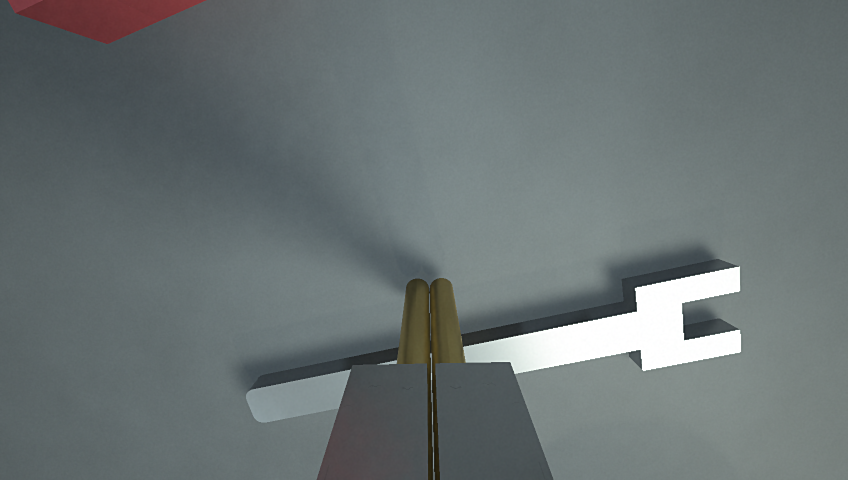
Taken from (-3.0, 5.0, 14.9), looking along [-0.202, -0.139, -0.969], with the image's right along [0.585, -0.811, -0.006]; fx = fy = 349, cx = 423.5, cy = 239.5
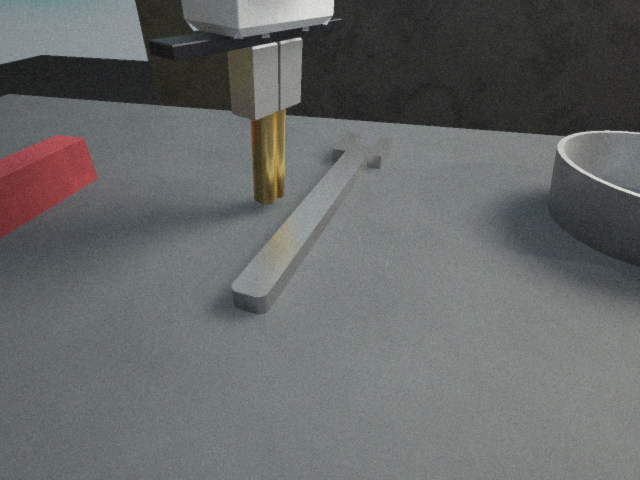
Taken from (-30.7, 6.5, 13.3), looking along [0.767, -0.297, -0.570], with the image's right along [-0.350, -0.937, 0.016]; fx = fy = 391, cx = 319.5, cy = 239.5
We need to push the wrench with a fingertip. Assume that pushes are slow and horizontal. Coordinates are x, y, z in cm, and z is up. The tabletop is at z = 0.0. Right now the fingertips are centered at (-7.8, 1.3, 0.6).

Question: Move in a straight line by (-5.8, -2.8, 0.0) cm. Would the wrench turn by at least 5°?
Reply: Yes.
